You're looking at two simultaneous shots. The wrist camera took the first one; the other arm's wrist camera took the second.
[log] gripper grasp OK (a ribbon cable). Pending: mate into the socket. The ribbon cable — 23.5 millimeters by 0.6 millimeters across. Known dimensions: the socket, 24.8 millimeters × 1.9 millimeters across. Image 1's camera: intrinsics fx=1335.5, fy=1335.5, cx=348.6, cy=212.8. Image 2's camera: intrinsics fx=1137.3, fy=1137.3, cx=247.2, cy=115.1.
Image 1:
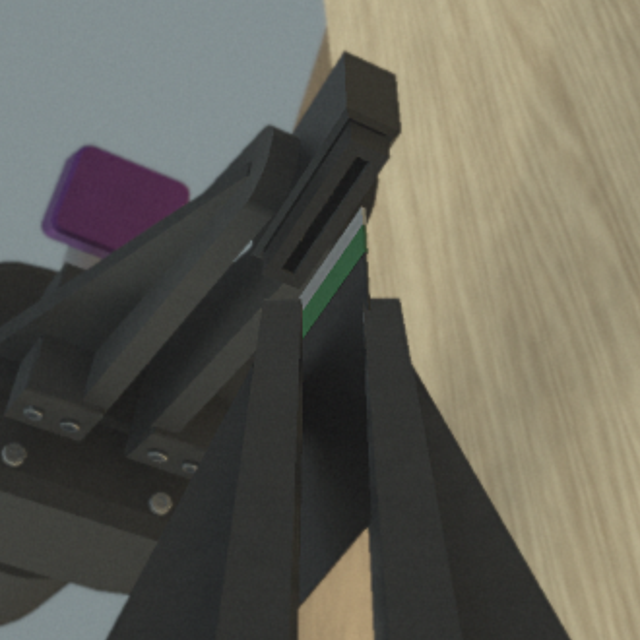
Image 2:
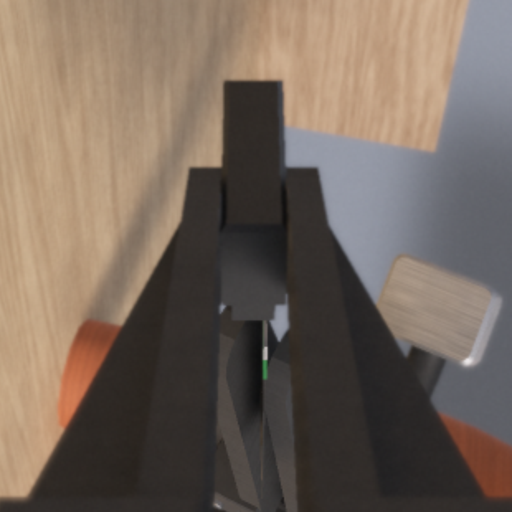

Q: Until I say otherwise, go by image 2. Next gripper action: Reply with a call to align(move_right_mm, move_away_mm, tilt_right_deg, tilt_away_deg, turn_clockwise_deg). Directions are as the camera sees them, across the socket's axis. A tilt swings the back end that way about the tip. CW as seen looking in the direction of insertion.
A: align(-2.1, -3.8, 0, 0, 0)
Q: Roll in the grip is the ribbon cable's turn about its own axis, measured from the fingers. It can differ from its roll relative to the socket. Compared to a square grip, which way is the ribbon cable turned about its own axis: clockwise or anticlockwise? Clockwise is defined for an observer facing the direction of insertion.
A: clockwise
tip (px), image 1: (323, 265)
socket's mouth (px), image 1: (324, 217)
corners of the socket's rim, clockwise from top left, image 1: (357, 158), (368, 162), (293, 273), (282, 269)
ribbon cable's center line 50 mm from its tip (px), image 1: (329, 542)
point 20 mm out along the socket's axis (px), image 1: (325, 302)
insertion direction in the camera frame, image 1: [-0.02, -0.61, 0.79]
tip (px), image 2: (264, 292)
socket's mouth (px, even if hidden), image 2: (253, 248)
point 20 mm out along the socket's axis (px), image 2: (252, 319)
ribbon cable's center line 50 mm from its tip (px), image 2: (261, 437)
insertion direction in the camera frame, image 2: [0.00, -0.72, -0.69]
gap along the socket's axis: 17 mm
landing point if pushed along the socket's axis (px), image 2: (265, 231)
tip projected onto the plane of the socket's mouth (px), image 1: (323, 195)
